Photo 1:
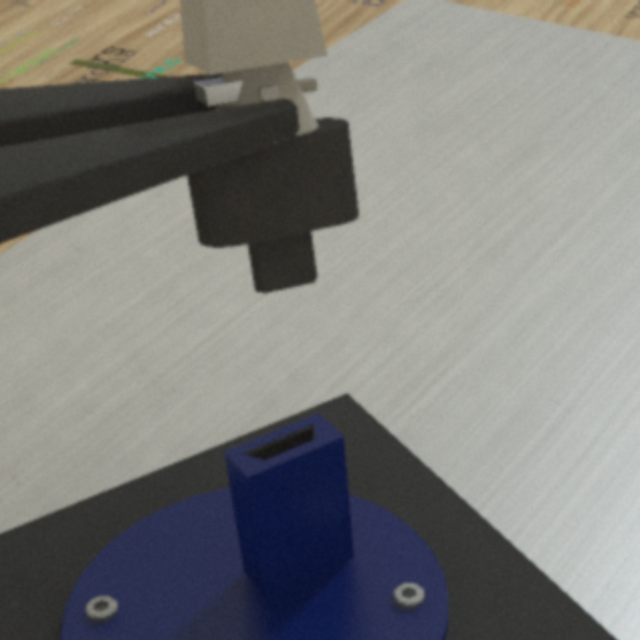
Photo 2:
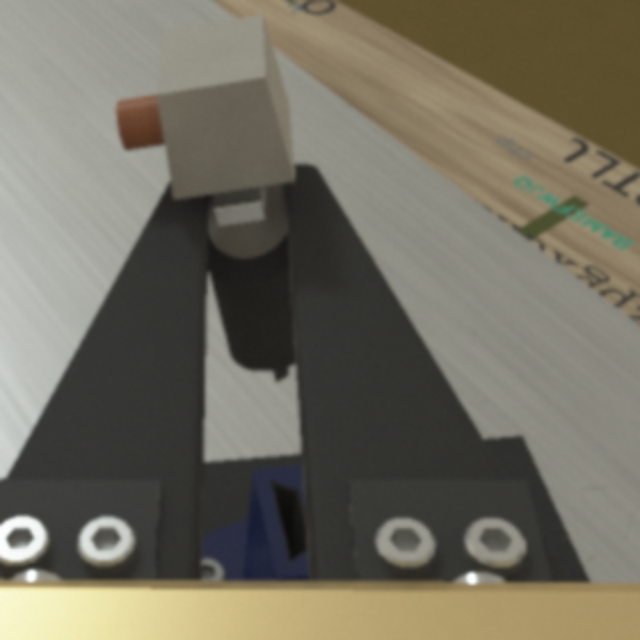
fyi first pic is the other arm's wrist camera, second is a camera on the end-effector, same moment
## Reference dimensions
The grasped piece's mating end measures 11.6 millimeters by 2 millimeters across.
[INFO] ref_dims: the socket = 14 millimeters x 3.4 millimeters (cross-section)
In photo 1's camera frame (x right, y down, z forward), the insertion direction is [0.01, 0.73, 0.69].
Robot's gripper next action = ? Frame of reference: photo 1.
Tilt the grasped piece's top 14 deg nearer to the camera, pivoting on its tip. Twist it 9 deg anticlockwise, as seen from its top. Shift the grasped piece 4.0 mm to the left and 5.0 mm nearer to the camera. Then guide it straight in.
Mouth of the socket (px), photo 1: (284, 444)
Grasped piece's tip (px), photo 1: (288, 287)
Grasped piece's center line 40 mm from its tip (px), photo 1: (251, 38)
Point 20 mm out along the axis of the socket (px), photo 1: (272, 352)
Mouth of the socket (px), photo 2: (292, 518)
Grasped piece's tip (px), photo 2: (281, 355)
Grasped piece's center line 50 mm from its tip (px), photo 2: (214, 64)
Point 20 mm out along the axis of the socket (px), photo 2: (303, 429)
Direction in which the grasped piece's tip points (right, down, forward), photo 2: [0.22, 0.85, 0.48]
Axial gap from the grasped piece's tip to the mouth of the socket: 29.6 mm
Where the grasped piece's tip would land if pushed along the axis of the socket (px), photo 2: (268, 490)
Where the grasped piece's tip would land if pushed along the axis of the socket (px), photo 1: (303, 425)
